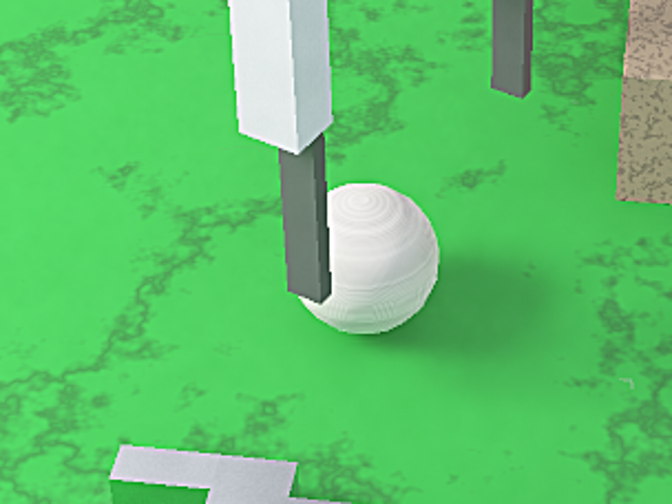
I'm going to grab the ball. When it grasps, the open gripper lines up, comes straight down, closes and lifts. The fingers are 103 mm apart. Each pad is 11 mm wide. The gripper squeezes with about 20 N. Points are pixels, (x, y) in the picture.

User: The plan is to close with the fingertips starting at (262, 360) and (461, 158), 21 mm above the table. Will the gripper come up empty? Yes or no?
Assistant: No
